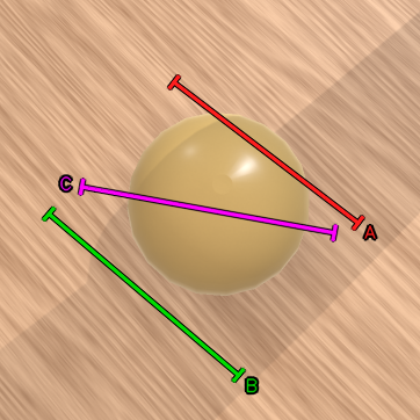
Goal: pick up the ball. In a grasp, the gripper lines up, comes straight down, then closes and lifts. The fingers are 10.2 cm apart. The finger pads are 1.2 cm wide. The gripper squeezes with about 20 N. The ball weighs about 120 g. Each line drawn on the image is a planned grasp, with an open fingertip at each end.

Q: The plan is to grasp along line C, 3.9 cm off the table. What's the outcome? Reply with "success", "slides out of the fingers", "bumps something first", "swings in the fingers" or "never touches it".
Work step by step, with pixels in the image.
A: Open fingertips: (81, 186) and (334, 232)
Way in: clear.
The fingers overlap it by 3.4 cm from their tips.
Width at the pads: 7.2 cm
Once gripped, the pads press on it about 10° from head-on.
Weight: about 120 g
Center of mass: (217, 203), 0.4 cm horizontally from the middle of where it's gripped
The pads can hold that.
Answer: success
